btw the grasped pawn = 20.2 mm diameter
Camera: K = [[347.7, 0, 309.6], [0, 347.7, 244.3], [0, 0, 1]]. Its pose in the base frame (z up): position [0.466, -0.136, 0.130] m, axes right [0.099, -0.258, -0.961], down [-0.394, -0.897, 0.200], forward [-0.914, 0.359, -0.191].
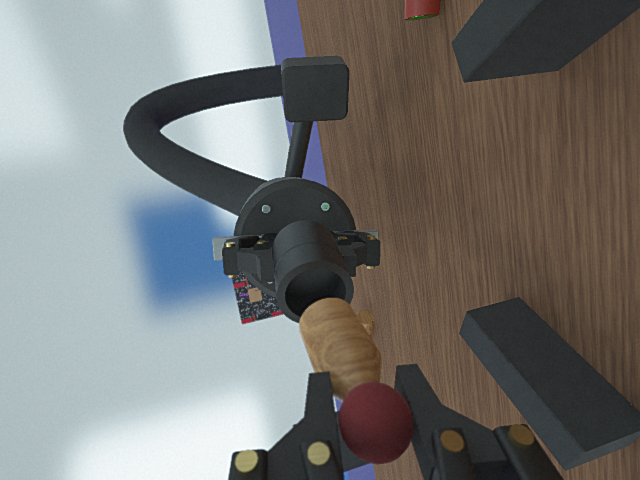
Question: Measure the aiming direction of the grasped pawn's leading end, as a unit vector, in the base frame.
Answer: [-0.66, 0.75, 0.00]

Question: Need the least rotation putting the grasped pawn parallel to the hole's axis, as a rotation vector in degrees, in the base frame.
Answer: [-5, -5, -2]

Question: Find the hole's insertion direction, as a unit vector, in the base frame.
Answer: [-0.63, 0.77, -0.13]

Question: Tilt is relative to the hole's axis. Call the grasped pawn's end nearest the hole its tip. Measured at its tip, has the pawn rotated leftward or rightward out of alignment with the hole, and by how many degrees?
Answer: Leftward, 7°

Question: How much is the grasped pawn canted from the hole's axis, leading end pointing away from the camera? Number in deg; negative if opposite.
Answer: +1

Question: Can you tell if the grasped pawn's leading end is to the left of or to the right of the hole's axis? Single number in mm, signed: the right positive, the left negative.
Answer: +1.3

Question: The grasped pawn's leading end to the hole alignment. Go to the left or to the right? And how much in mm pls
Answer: 1.3 mm left

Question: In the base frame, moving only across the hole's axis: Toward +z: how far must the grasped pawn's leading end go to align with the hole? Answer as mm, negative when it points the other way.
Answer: +1.3

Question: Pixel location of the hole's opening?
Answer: (315, 294)

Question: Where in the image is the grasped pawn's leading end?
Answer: (326, 321)

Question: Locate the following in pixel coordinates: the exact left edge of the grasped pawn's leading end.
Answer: (300, 330)

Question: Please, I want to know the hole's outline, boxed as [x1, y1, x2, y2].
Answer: [285, 268, 345, 319]

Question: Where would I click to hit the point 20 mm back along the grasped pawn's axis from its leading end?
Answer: (346, 361)

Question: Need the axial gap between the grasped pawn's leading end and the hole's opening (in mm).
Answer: 16.4

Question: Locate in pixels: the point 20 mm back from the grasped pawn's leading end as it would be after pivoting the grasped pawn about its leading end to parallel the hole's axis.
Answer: (338, 365)

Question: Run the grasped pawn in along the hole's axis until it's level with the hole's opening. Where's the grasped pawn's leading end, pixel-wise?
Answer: (319, 294)
